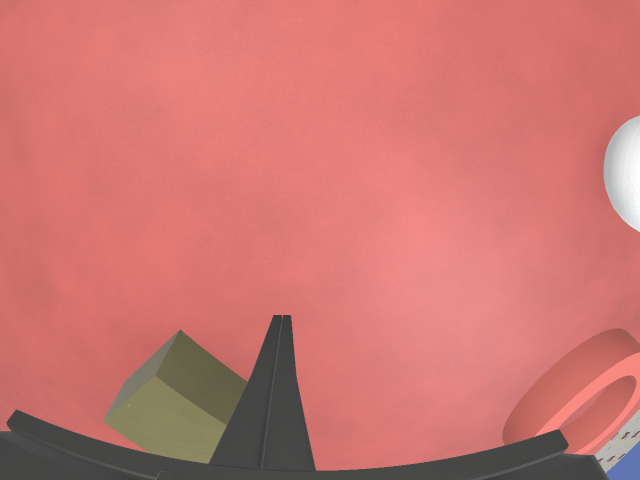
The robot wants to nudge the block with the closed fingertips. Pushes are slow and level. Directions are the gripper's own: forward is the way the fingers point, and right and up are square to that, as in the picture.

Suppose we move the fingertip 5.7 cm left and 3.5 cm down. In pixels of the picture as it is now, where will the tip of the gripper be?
(158, 388)

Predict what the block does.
It slides, and turns counterclockwise by about 35° (seen from above).

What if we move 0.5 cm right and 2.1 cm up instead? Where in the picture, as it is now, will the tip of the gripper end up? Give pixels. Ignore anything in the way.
(296, 279)

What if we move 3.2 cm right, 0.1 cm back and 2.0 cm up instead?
(383, 281)

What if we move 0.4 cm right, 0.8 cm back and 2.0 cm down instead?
(296, 389)
